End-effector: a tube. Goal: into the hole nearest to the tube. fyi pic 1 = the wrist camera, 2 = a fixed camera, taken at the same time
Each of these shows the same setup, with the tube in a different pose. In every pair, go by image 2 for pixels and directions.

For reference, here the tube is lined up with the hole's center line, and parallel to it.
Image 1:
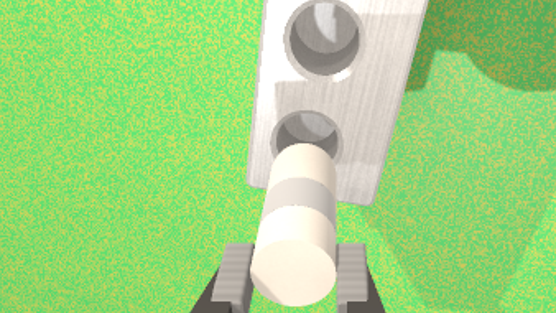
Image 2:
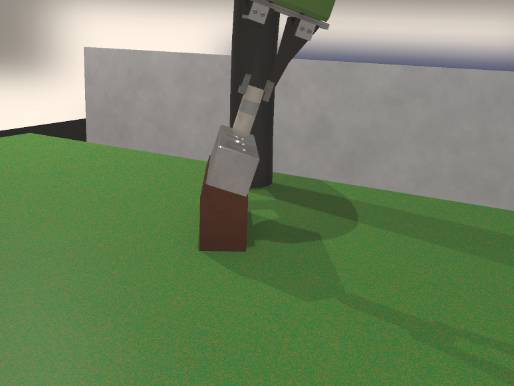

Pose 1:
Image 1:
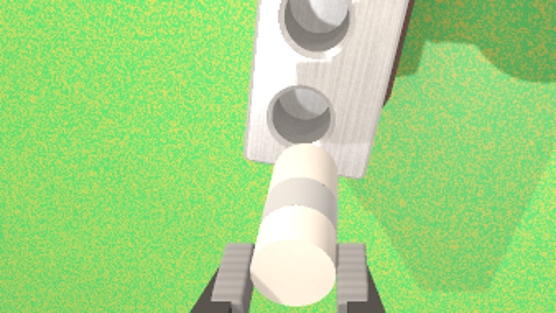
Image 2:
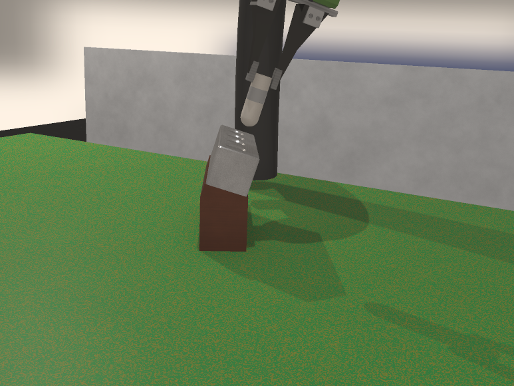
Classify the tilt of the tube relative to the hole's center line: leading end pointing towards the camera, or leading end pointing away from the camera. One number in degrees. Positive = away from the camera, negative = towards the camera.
0
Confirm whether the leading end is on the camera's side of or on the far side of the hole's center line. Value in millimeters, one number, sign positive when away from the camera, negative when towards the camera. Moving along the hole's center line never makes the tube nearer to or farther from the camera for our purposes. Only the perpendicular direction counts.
-1.9
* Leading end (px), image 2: (246, 125)
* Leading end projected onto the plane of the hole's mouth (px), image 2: (239, 148)
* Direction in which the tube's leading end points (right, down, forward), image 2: [-0.31, 0.93, 0.19]

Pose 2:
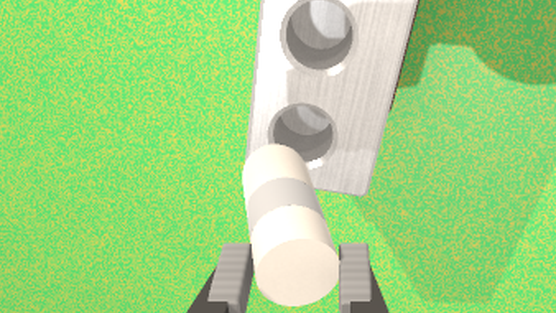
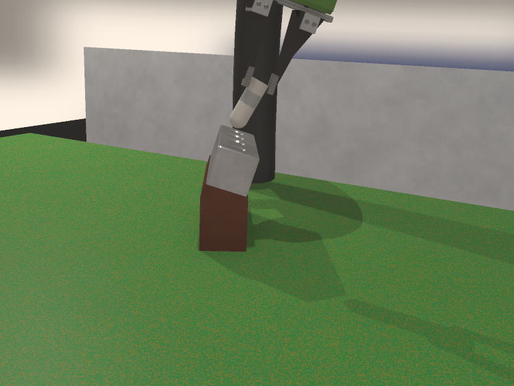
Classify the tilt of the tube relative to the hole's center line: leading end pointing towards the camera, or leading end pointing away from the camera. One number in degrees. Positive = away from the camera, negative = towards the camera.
-3
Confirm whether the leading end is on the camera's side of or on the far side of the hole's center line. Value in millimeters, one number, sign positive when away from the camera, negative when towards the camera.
-1.2
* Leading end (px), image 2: (234, 126)
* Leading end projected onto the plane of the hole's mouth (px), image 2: (228, 145)
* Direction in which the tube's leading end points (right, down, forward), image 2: [-0.51, 0.85, 0.13]

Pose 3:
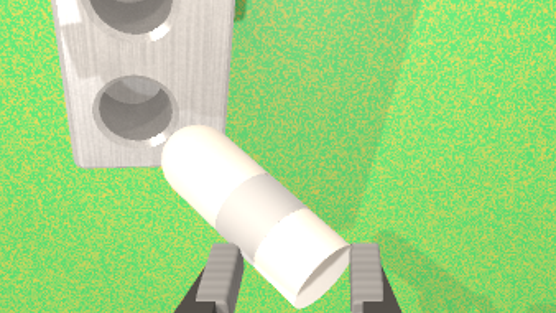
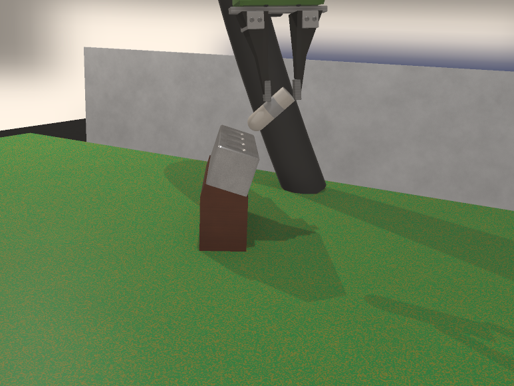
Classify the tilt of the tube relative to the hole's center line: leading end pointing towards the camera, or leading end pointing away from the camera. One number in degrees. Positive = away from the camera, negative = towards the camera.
5
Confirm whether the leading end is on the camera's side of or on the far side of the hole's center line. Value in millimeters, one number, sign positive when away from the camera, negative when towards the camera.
6.0
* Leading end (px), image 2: (249, 127)
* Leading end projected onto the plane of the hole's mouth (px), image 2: (242, 148)
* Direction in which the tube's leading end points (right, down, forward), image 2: [-0.74, 0.63, 0.22]

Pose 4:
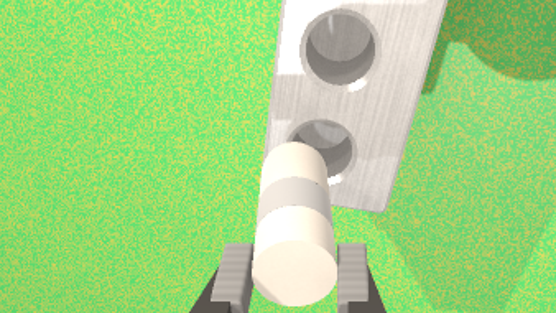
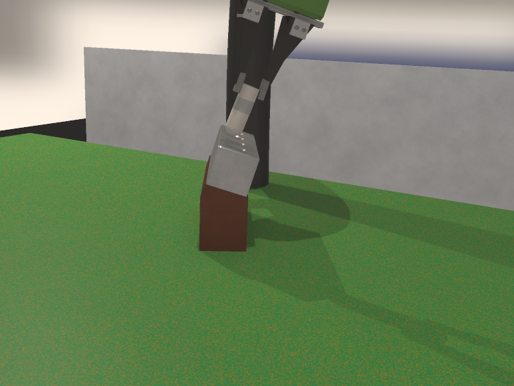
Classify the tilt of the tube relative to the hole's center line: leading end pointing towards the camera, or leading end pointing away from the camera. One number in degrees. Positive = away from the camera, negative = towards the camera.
-1
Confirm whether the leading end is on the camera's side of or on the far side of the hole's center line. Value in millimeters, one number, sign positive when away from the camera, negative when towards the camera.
1.4
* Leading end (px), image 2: (231, 134)
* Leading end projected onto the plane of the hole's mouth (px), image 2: (228, 144)
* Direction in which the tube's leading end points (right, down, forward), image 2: [-0.38, 0.91, 0.17]

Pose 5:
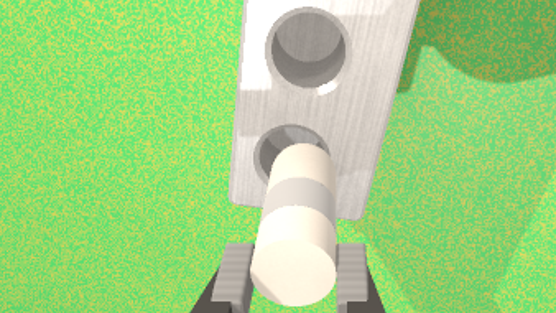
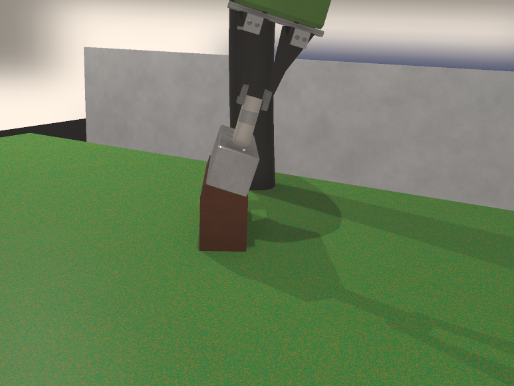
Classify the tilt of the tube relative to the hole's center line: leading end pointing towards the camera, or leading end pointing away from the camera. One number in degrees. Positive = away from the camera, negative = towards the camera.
0
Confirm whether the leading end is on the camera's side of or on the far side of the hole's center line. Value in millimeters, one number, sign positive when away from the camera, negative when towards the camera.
1.2
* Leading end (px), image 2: (239, 147)
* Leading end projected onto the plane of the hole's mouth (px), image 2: (239, 148)
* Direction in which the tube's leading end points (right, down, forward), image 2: [-0.28, 0.94, 0.19]
